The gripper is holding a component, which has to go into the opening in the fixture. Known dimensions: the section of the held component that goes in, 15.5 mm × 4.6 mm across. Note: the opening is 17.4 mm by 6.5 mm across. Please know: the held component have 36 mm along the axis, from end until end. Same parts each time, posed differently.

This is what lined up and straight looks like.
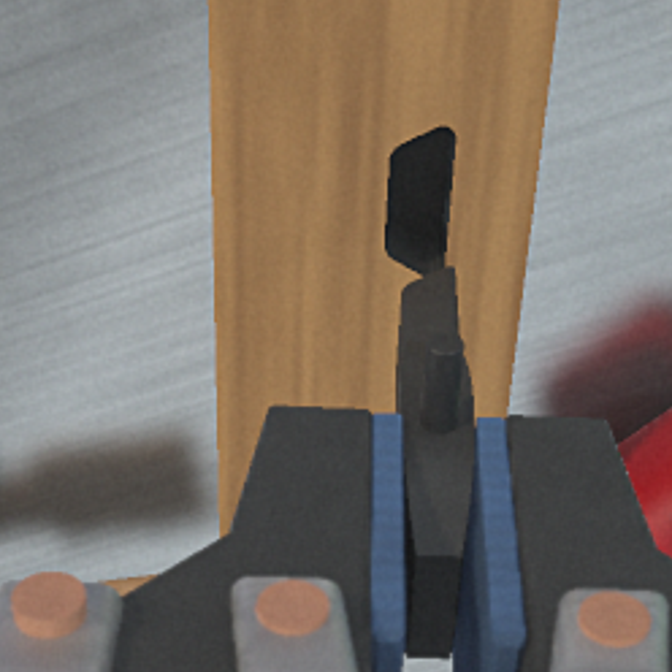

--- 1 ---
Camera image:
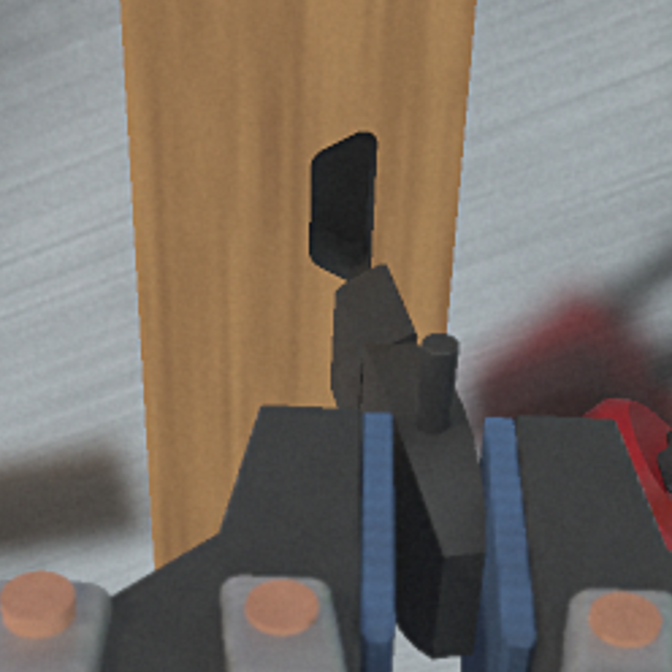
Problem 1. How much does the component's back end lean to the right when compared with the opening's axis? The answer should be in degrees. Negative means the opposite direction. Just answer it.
+9.0
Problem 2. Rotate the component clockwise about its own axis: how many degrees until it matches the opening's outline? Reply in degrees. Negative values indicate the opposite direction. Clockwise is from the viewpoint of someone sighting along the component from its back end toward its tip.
-0.9
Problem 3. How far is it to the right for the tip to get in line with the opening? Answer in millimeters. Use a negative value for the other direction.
0
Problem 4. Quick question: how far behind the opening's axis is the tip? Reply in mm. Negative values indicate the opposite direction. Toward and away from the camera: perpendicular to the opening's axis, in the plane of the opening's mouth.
0

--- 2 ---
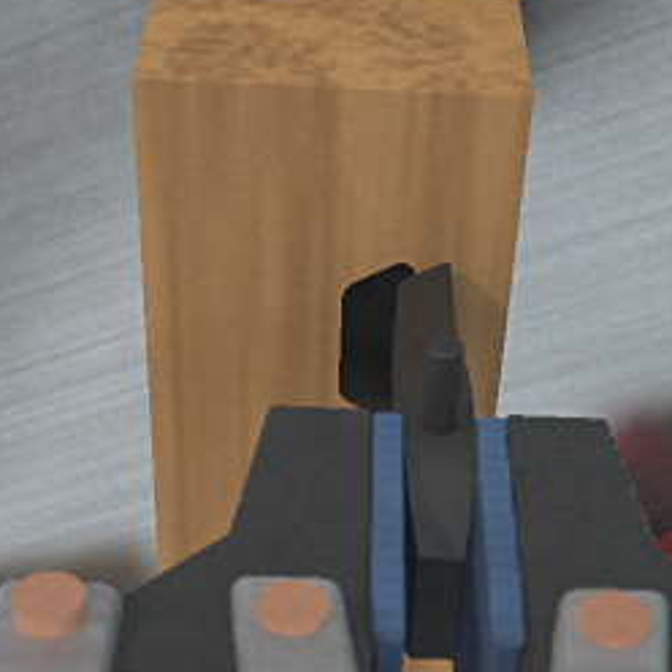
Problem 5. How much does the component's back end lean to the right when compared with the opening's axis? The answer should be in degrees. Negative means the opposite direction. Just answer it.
+0.9
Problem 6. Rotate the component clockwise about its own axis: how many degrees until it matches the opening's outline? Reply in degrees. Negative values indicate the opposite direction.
0.0
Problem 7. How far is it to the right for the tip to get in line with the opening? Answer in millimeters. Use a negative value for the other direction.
-4
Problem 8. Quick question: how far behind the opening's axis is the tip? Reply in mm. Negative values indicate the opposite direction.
-2

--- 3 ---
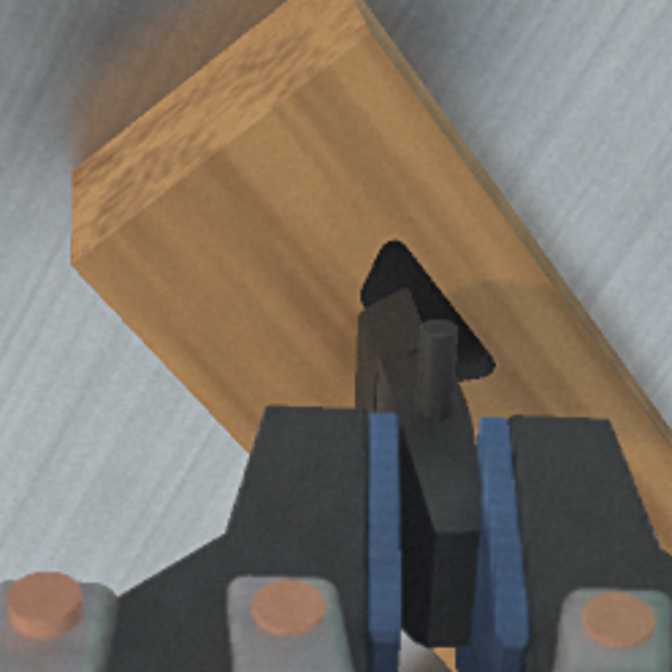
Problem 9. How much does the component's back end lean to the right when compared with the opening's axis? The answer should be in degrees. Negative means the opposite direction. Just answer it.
+0.1
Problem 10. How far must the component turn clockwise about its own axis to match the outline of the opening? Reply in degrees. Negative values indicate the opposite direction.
-37.8
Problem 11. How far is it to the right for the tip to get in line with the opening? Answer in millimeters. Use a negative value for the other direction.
+5
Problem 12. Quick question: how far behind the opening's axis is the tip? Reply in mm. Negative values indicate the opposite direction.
+1

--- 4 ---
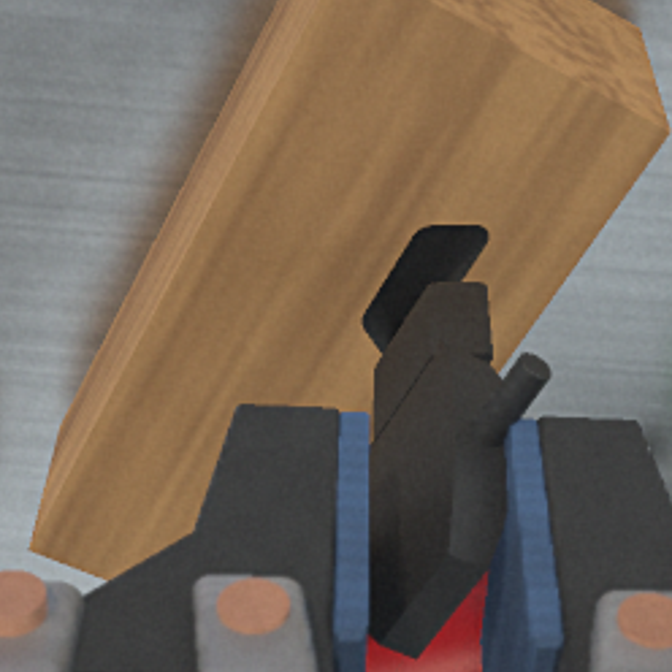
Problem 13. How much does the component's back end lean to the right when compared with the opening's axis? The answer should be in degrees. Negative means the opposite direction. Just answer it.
0.0
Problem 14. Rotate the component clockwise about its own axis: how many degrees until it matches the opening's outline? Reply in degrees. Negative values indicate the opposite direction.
0.0
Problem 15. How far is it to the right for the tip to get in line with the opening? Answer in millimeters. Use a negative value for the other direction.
0
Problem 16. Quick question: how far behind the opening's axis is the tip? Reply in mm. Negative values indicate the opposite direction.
-1

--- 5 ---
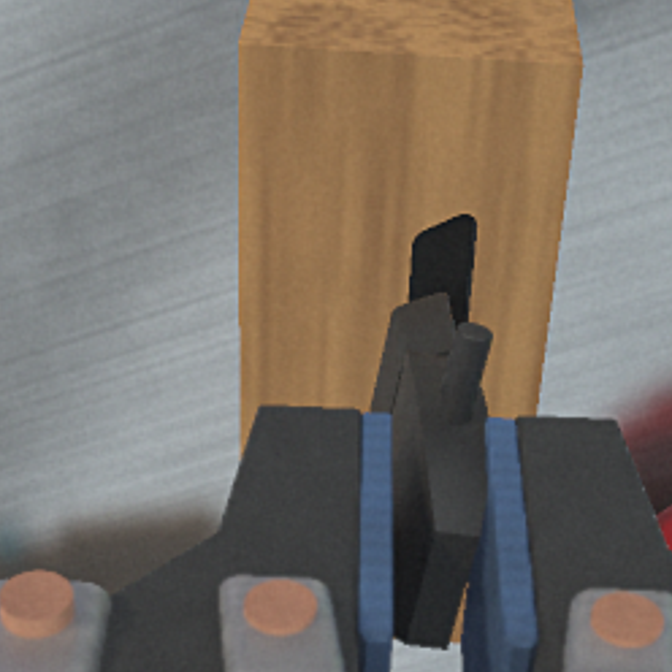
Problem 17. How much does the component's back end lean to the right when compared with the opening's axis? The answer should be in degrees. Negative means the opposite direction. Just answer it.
+5.4
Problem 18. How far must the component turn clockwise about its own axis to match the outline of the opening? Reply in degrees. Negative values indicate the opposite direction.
-8.7
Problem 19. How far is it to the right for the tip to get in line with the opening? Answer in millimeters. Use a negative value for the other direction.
+3
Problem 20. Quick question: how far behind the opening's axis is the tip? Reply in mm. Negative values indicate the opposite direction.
-5

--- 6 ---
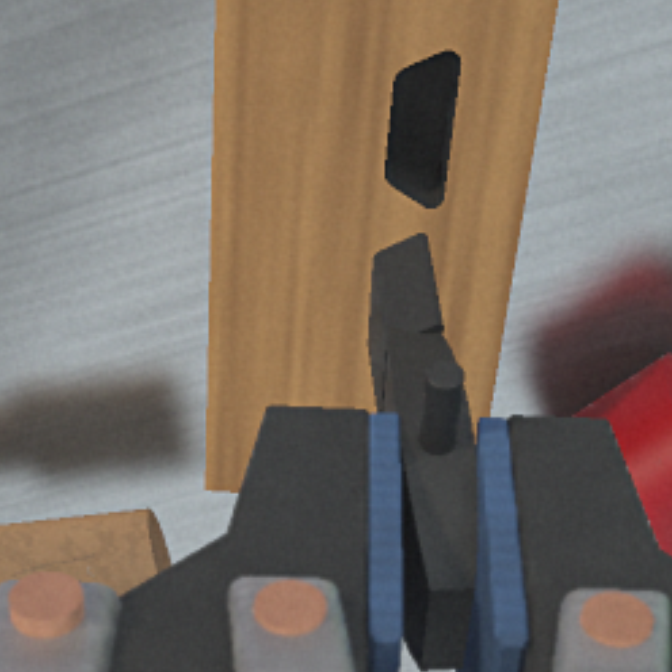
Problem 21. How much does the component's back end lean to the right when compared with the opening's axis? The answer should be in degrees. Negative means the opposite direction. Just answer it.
+5.4
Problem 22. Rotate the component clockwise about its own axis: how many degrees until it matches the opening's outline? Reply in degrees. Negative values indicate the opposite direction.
+2.9
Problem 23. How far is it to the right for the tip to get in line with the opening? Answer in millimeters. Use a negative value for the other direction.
+3
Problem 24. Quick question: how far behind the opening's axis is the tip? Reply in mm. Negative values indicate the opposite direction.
+1

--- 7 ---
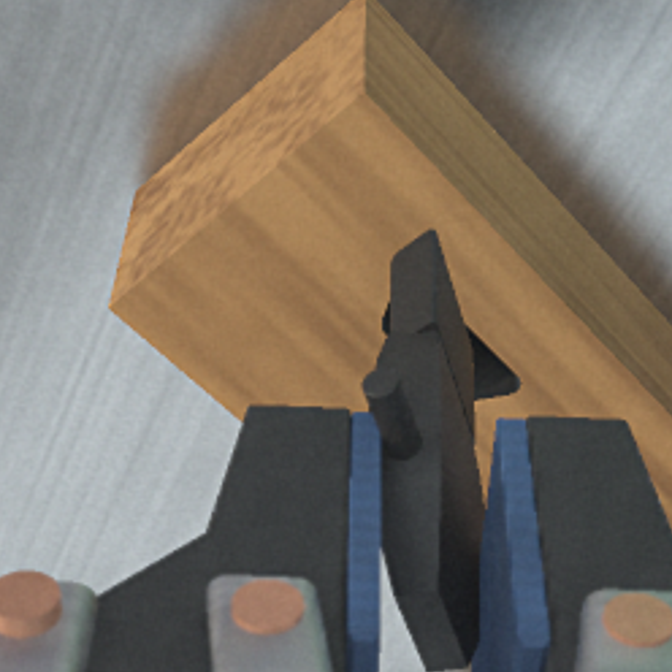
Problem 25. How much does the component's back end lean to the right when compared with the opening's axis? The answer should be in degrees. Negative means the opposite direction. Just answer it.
-1.6
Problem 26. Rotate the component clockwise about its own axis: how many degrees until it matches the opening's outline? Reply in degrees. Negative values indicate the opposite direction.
-27.0
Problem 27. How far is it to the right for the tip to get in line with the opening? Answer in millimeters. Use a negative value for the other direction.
+1
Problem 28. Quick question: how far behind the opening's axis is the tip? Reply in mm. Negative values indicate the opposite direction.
-12
